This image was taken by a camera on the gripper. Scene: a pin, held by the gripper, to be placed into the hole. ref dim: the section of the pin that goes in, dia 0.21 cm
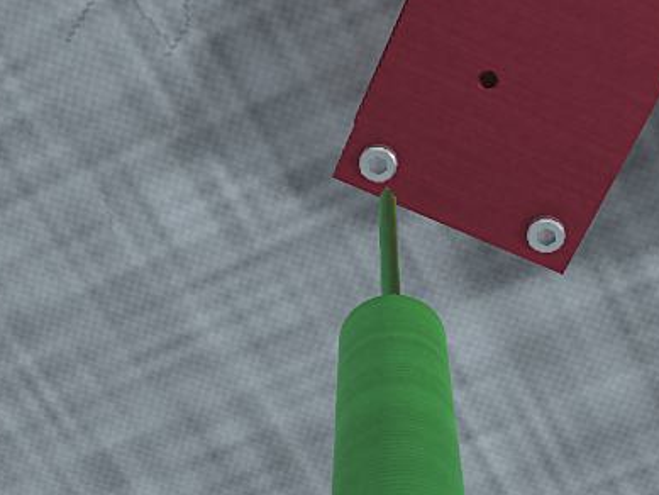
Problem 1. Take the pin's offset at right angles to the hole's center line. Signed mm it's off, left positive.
11 mm
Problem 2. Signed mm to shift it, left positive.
-11 mm
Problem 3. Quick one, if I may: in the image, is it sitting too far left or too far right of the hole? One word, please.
left
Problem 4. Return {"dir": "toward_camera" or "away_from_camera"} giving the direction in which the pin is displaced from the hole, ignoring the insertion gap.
{"dir": "away_from_camera"}
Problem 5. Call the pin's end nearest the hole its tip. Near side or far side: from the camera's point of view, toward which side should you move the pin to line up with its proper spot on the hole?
Near side
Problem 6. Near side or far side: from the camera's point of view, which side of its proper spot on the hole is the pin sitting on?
Far side
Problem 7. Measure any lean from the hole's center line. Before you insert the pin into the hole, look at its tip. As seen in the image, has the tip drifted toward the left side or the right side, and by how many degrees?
The left side, 6.9 degrees
